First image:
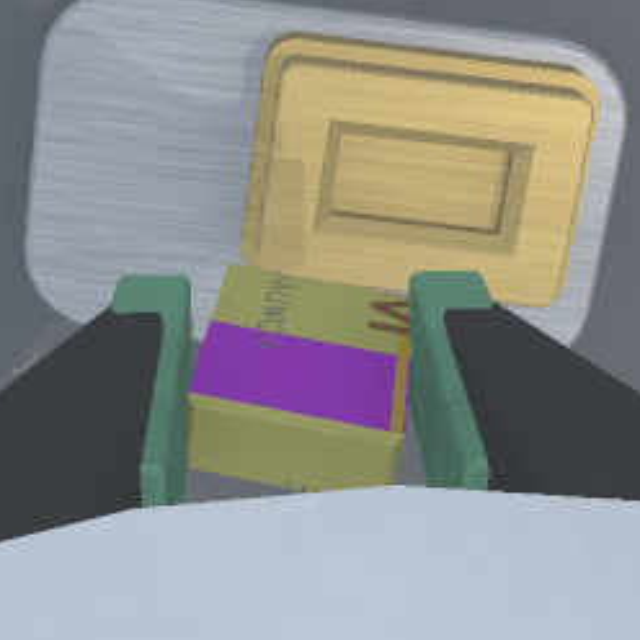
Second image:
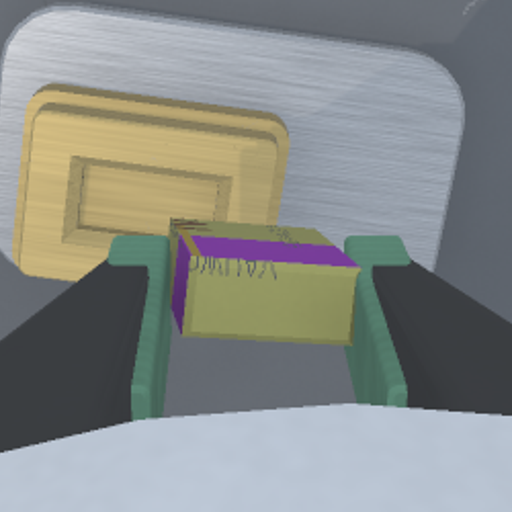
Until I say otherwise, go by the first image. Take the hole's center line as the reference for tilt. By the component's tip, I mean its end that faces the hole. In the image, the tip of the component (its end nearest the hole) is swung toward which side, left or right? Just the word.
right
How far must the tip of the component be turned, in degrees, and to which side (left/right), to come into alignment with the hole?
12 degrees, left
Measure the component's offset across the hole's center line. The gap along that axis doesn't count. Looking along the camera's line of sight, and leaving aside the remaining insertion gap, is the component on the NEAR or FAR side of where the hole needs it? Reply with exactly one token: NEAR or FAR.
FAR
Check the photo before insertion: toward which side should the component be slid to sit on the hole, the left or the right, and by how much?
The right, 15.2 mm
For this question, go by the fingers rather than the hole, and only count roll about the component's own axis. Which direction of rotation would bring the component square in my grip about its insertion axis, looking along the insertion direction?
Counterclockwise
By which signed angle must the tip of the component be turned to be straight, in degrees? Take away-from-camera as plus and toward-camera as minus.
+9°
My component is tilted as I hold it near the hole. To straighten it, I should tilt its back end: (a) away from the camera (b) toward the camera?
b
